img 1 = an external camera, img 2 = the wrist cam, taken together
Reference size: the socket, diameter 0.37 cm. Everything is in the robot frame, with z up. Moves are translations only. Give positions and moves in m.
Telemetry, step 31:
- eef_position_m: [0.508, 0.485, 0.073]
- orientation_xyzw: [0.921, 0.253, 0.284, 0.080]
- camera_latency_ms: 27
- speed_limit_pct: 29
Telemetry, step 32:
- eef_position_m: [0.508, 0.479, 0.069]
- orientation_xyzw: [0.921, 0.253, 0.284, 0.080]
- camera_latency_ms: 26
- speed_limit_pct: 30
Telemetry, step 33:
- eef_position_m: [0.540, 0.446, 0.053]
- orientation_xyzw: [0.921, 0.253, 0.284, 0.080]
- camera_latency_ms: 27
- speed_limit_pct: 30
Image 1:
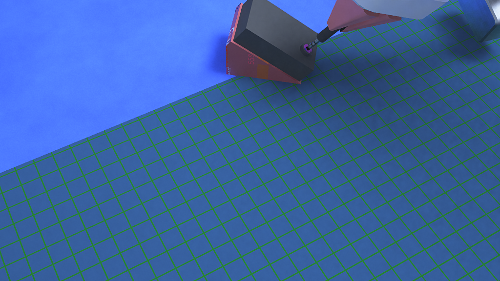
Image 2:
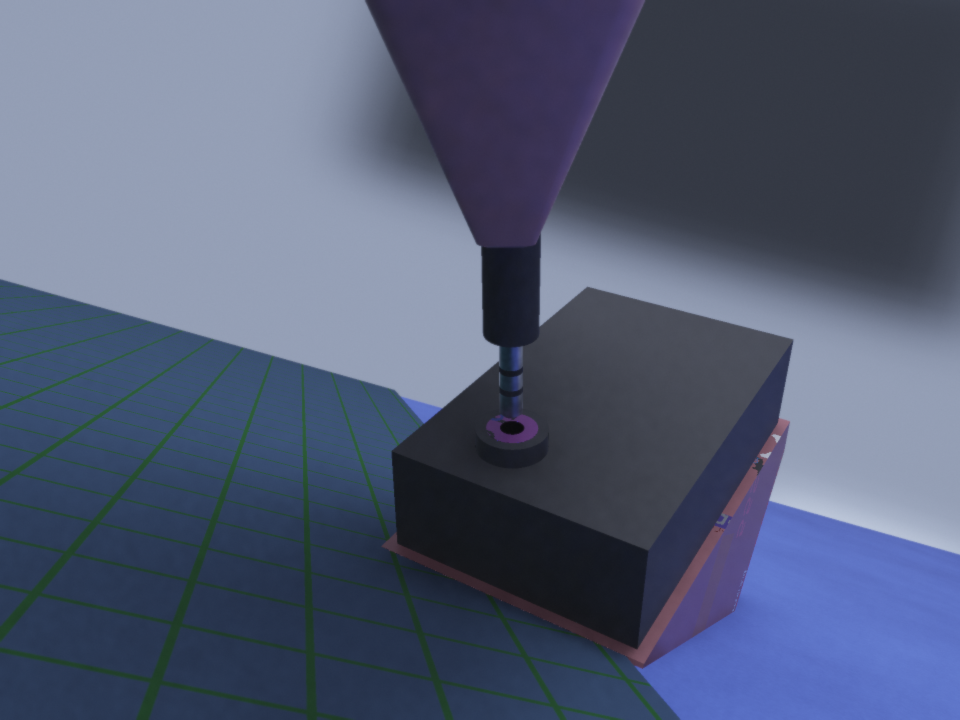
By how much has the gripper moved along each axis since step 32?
[0.032, -0.033, -0.016]

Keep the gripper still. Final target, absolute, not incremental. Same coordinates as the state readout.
[0.540, 0.446, 0.053]

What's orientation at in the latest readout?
[0.921, 0.253, 0.284, 0.080]
